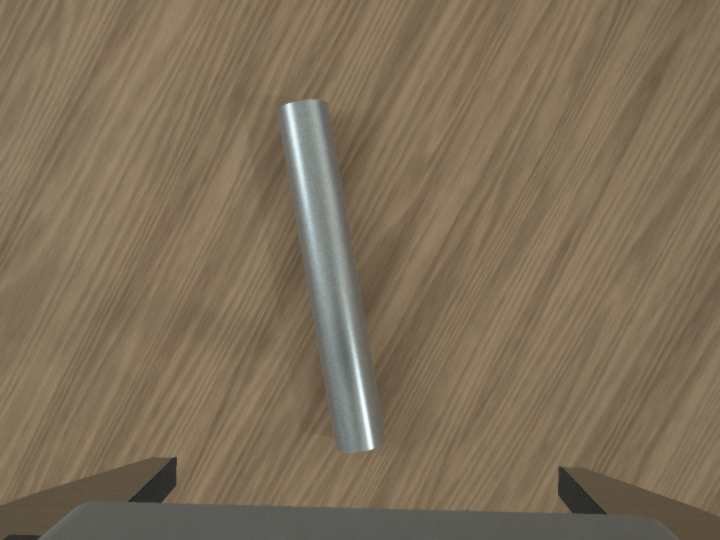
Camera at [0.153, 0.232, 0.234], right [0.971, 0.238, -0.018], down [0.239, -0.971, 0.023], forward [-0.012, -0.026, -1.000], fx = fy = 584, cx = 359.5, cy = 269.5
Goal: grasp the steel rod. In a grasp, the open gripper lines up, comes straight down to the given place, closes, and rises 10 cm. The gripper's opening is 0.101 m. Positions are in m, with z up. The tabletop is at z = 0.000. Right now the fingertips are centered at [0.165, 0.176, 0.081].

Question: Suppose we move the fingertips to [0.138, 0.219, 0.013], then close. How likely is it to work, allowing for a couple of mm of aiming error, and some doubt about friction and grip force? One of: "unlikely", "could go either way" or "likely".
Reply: could go either way

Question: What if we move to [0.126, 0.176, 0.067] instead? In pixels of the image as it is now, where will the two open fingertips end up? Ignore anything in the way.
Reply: [59, 420] and [407, 428]

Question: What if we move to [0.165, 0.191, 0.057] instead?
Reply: [214, 394] and [545, 402]

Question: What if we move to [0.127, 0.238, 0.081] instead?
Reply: [89, 210] and [472, 217]

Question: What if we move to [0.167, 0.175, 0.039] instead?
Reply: [222, 428] and [522, 435]

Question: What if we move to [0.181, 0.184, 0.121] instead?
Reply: [197, 525] and [717, 539]

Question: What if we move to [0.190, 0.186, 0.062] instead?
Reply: [285, 435] and [628, 443]
